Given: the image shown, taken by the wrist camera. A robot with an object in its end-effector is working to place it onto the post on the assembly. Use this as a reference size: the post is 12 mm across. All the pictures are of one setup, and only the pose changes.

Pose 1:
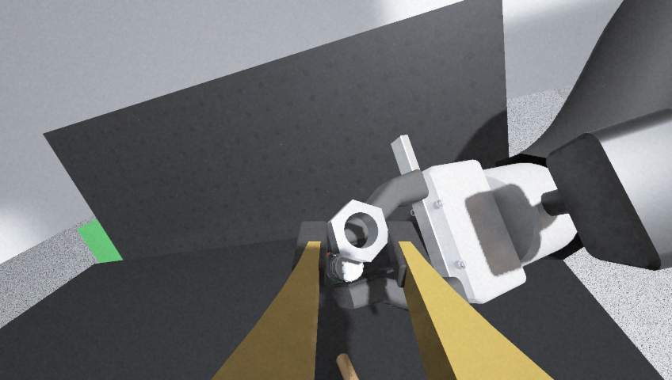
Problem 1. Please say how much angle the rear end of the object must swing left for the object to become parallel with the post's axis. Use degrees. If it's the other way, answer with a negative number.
7

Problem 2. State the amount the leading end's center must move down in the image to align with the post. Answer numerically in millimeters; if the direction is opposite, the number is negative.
13
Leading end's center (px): (352, 233)
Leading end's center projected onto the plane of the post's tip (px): (347, 235)

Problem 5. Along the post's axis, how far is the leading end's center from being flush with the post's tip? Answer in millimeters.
Can't tell exactly from nearly end-on: about 6 to 19 mm. A side view would settle it.

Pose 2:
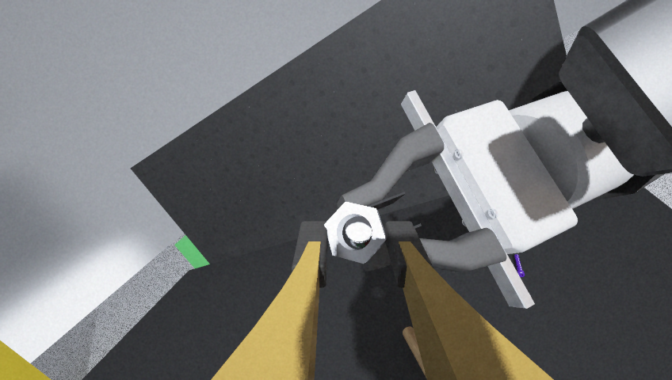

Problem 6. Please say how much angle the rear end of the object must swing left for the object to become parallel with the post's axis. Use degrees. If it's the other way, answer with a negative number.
-6

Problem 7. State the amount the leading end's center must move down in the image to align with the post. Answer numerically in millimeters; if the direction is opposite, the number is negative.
-2
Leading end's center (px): (358, 232)
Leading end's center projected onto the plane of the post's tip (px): (359, 234)

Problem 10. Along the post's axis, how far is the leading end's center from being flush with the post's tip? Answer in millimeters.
Can't tell exactly from nearly end-on: about 4 to 17 mm. A side view would settle it.

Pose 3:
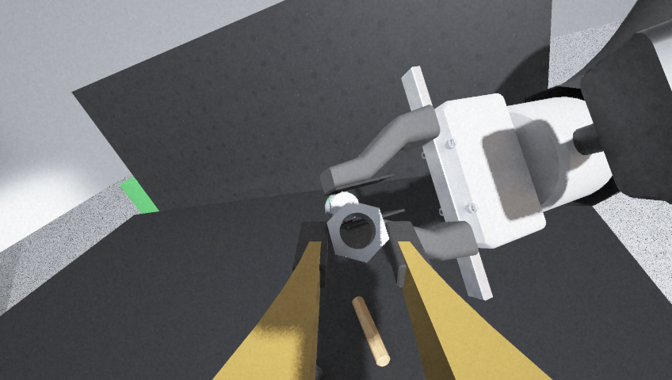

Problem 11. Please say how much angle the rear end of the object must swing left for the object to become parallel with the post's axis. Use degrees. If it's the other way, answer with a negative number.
-1

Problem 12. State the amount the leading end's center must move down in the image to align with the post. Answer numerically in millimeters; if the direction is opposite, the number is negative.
-10
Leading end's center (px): (355, 232)
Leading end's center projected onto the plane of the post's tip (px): (355, 232)

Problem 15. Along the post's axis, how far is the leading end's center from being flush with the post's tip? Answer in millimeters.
Can't tell exactly from nearly end-on: about 0 to 8 mm. A side view would settle it.

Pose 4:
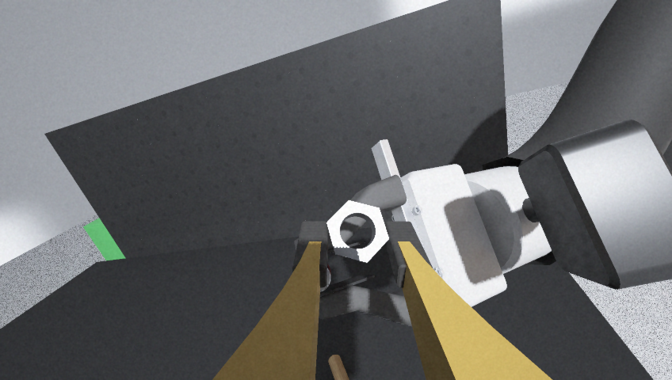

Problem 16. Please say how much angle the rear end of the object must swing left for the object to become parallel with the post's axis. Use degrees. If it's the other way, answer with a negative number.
-6

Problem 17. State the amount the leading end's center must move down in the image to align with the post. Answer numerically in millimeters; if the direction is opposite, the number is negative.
17
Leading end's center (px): (355, 232)
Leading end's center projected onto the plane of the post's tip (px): (350, 235)

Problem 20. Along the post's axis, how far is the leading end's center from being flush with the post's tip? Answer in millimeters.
Can't tell exactly from nearly end-on: about 7 to 20 mm. A side view would settle it.

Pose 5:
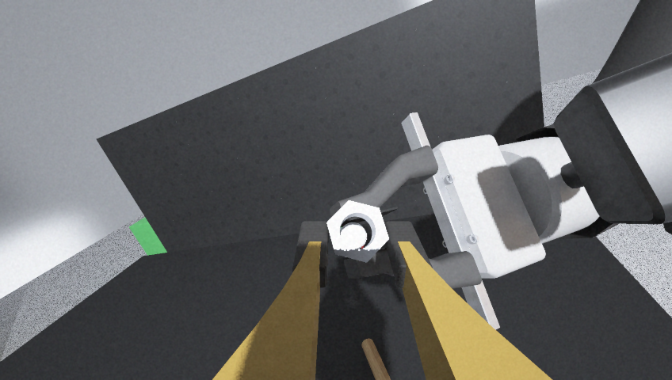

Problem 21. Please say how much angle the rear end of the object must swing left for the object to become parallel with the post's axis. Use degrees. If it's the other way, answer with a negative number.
0

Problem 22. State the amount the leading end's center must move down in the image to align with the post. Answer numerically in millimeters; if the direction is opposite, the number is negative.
0
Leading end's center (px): (355, 232)
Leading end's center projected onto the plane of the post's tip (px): (353, 235)

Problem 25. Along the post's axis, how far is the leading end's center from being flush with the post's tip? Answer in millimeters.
Can't tell exactly from nearly end-on: about 8 to 21 mm. A side view would settle it.

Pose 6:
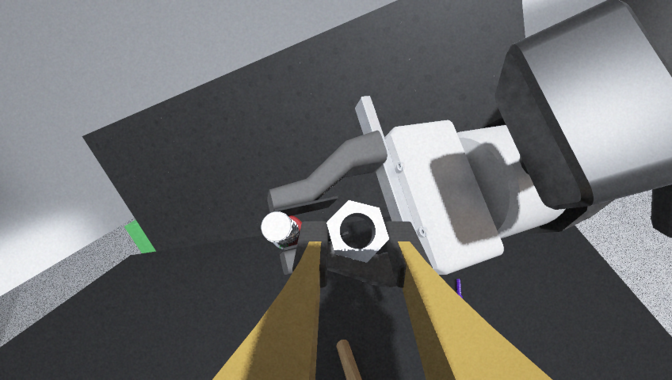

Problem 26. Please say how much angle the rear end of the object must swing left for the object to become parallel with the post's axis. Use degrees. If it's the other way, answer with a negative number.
0

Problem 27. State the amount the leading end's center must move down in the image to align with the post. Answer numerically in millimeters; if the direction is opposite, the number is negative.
-3
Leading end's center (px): (355, 232)
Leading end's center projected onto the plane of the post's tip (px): (355, 233)

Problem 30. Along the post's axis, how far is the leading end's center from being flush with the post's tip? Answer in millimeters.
Can't tell exactly from nearly end-on: about 0 to 6 mm. A side view would settle it.

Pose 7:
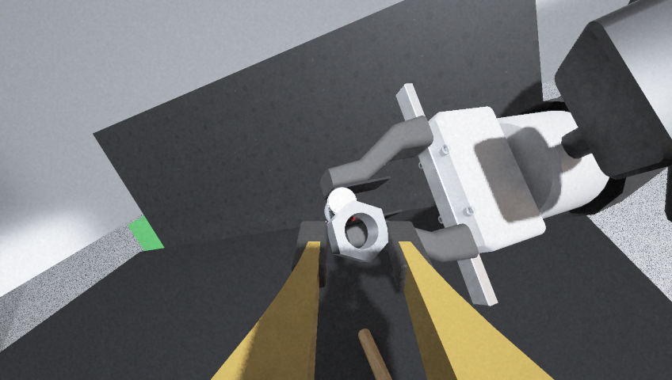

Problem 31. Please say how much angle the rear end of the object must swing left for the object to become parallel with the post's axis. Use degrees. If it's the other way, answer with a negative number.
15

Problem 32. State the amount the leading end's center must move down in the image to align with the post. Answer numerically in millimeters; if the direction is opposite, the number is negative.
-13
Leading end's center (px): (352, 233)
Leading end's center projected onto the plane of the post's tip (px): (351, 233)

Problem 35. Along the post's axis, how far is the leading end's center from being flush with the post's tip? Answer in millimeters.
Can't tell exactly from nearly end-on: about 0 to 11 mm. A side view would settle it.
